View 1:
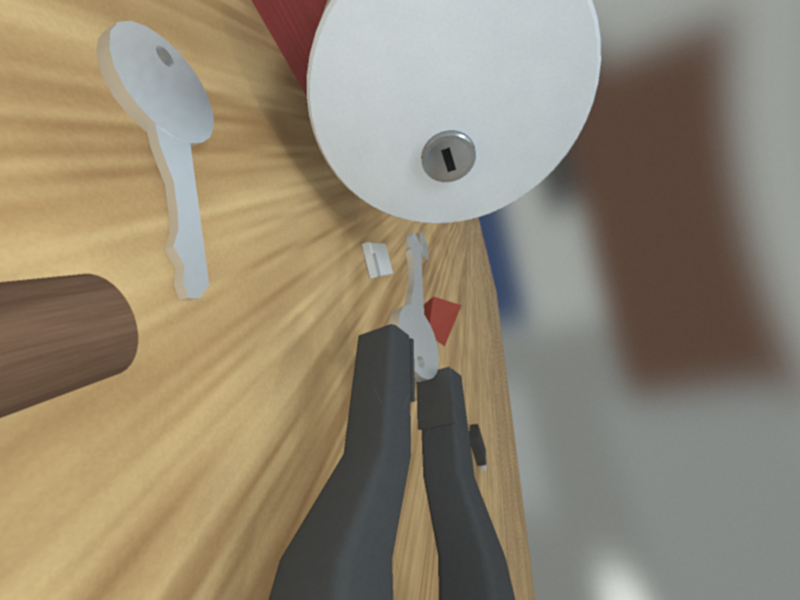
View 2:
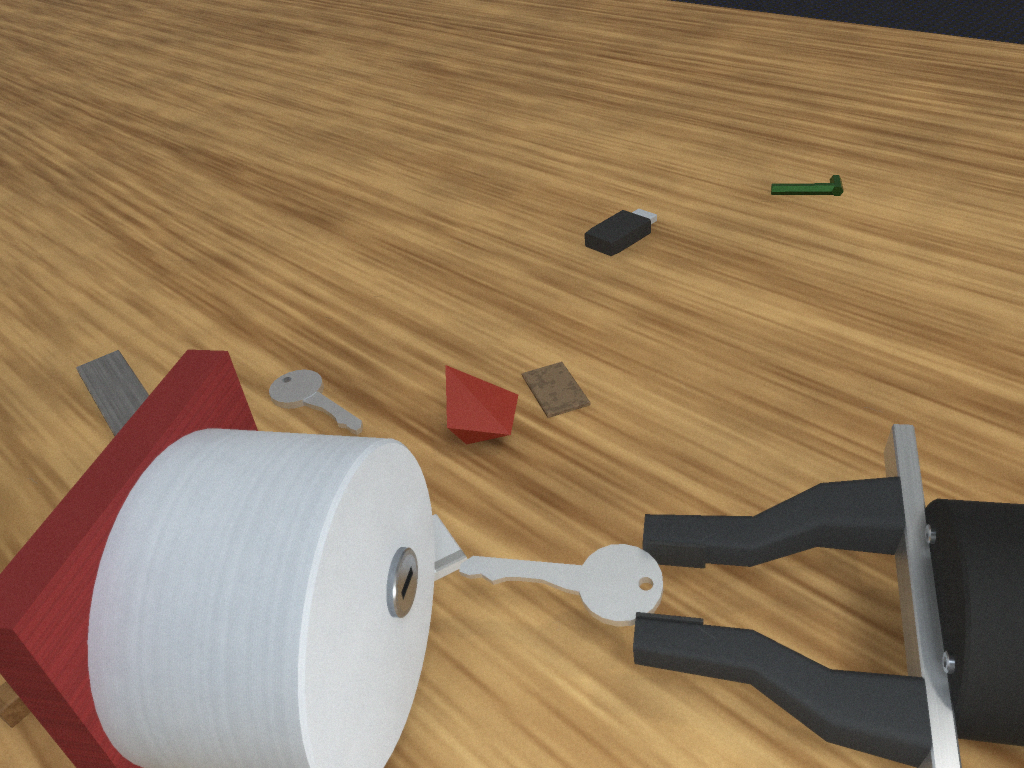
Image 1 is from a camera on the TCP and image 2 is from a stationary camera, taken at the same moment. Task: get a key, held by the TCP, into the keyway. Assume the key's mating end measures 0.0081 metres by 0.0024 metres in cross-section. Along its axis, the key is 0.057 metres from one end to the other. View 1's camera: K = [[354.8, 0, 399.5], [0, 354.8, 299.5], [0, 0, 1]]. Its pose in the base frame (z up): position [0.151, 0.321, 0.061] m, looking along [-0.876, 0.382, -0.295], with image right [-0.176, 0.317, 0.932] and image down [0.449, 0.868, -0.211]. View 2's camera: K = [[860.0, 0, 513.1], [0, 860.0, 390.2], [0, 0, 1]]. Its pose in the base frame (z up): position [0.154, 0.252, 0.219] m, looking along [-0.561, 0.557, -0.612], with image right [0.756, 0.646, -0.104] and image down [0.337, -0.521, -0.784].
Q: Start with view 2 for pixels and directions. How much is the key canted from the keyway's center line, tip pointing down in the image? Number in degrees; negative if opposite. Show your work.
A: Tip at (460, 569)
50 mm back along its center line: (637, 585)
If it were straight, that would be at (637, 585)
The difference has a component of 0.0 px up in the image
At about 3.77 px/mm, that's 0.0 / 3.77 = 0.0 mm
Its tail end leans asin(0.0 / 50) = 0° that way
Final answer: 0
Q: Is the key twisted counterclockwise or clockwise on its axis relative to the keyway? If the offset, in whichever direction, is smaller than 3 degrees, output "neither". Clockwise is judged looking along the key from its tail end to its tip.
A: counterclockwise
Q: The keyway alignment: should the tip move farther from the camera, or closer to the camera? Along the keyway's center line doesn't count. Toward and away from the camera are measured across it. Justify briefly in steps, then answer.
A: View 2: tip at (460, 569), keyway at (407, 582)
View 1: tip at (412, 235), keyway at (448, 160)
Let g be the gap along the axis, d the offset away from view 2's camera, and s the offset downward in view 2
s ≈ -4.7 mm
In view 2 it looks 14.7 mm out along the axis: 0.95 g + 0.32 d = 14.7
In view 1 it looks -17.1 mm across the axis (right is positive): -0.69 d - 0.72 s = -17.1
Solving: g = 5.5 mm, d = 29.7 mm
Final answer: closer
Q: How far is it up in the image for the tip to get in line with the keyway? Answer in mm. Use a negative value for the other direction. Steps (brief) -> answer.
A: Tip at (460, 569), keyway at (407, 582)
Gap along the axis ≈ 5.4 mm
Pushed straight in, it lands at (442, 567)
Its miss has a component of 18.1 px up in the image
Scale that way ≈ 3.82 px/mm
Offset = 18.1 / 3.82 = 4.7 mm
Final answer: -4.7
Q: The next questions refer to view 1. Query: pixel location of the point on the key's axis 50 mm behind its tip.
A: (415, 356)
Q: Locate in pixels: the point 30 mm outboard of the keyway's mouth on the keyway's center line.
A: (457, 224)
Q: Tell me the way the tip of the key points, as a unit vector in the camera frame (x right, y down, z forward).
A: [0.00, -0.81, 0.58]
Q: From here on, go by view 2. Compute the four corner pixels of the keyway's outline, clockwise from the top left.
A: (411, 565), (413, 573), (403, 600), (400, 592)
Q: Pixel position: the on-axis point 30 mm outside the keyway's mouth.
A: (523, 594)
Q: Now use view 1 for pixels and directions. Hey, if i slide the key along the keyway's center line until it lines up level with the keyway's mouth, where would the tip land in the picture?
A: (411, 225)
